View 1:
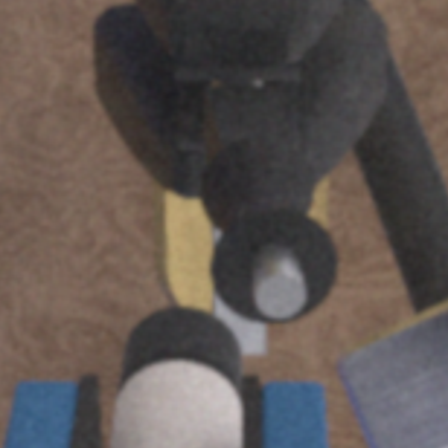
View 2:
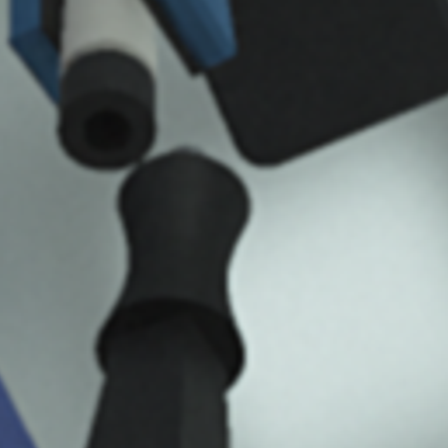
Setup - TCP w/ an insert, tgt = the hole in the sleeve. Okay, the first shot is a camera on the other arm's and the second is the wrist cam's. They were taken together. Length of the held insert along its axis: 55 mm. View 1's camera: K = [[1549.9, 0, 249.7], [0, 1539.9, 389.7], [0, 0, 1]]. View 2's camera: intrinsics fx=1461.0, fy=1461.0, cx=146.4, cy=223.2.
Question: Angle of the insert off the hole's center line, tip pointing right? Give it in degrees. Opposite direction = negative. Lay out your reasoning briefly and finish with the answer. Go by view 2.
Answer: Tip at (187, 164)
20 mm back along its center line: (172, 331)
If it were straight, that would be at (195, 330)
The difference has a component of 23.2 px left
At about 14.07 px/mm, that's 23.2 / 14.07 = 1.6 mm
Its tail end leans asin(1.6 / 20) = 5° that way, so its tip points right
So: +5
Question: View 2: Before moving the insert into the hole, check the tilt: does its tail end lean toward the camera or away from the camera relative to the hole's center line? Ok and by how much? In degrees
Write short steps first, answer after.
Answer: Tip at (187, 164)
20 mm back along its center line: (172, 331)
If it were straight, that would be at (195, 330)
The difference has a component of 0.6 px away from the camera
At about 10.36 px/mm, that's 0.6 / 10.36 = 0.1 mm
Its tail end leans asin(0.1 / 20) = 0° that way
So: 0°
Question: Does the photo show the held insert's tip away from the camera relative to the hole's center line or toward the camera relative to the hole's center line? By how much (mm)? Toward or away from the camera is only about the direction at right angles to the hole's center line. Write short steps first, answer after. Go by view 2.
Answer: View 2: tip at (187, 164), hole at (106, 131)
View 1: tip at (280, 296), hole at (182, 358)
Let g be the gap along the axis, d the offset away from view 2's camera, and s the offset to the right in view 2
s ≈ 6.8 mm
In view 2 it looks 2.5 mm out along the axis: 0.57 g + 0.82 d - 0.04 s = 2.5
In view 1 it looks 7.4 mm across the axis (right is positive): -0.53 d + 0.85 s = 7.4
Solving: g = 9.3 mm, d = -3.1 mm
So: toward, 3.1 mm
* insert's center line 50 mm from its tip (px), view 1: (236, 95)
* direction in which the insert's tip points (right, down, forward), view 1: [0.08, 0.49, -0.87]
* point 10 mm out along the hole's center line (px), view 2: (105, 201)
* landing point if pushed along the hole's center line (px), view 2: (184, 101)
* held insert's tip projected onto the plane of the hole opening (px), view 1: (282, 353)
